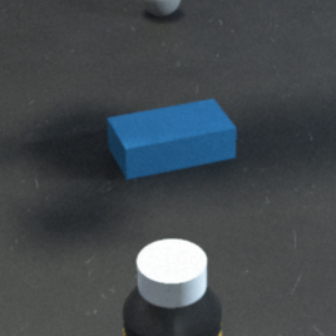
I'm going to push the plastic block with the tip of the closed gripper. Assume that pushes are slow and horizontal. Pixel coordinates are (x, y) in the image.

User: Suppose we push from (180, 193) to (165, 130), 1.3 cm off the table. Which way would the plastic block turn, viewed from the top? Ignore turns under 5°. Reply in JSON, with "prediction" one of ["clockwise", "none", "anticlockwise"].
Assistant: {"prediction": "clockwise"}
